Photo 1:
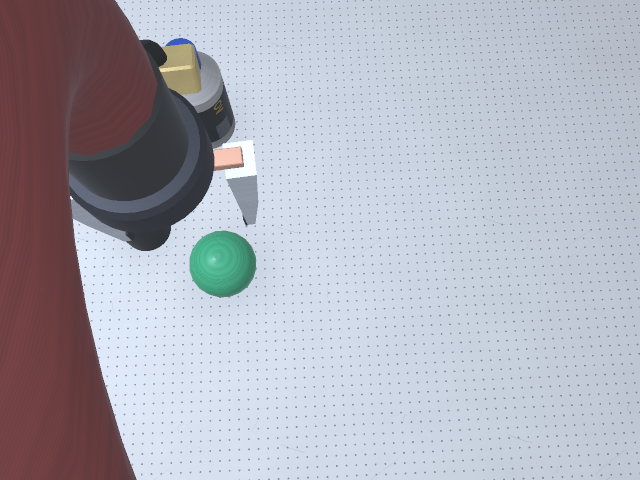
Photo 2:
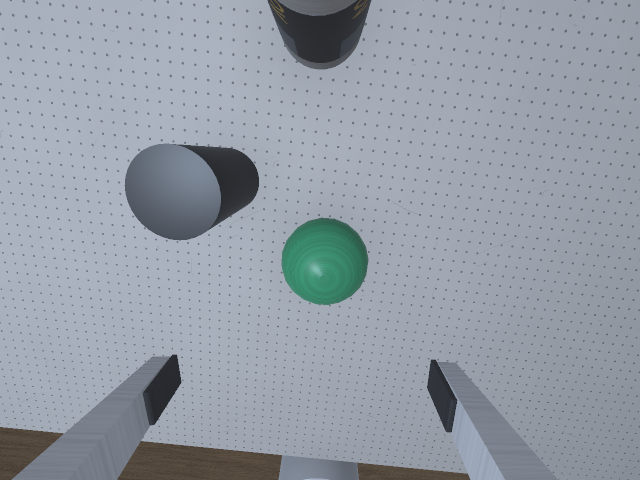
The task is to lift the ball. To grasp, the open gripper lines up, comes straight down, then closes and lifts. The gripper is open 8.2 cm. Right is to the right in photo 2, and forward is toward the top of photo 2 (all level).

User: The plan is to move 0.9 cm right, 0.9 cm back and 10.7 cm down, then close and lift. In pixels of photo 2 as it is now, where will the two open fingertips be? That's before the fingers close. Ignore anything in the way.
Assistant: [268, 269] and [386, 271]

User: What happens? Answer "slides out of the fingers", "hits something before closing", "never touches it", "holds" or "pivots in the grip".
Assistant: holds

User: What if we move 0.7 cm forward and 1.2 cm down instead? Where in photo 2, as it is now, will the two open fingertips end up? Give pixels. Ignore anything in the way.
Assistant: [192, 329] and [419, 333]

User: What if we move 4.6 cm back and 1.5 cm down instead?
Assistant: [212, 431] and [404, 436]

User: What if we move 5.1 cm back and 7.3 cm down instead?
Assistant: [248, 353] and [379, 356]

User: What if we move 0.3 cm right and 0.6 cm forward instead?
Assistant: [186, 352] and [440, 357]
